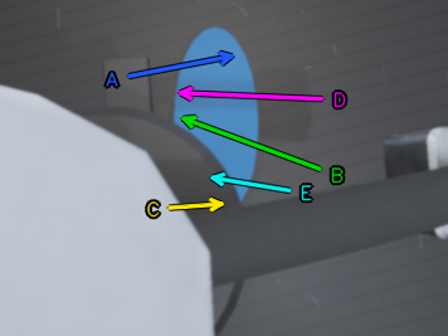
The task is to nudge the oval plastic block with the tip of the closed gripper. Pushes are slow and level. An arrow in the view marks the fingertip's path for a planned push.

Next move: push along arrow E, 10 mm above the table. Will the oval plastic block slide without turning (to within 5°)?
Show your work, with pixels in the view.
The push goes from [289, 190] to [212, 177].
In the view, it goes mostly left.
The center of mass is at [216, 123].
The push's line passes below the center of mass.
Pushing left, below the center of mass, turns it clockwise.
Answer: No
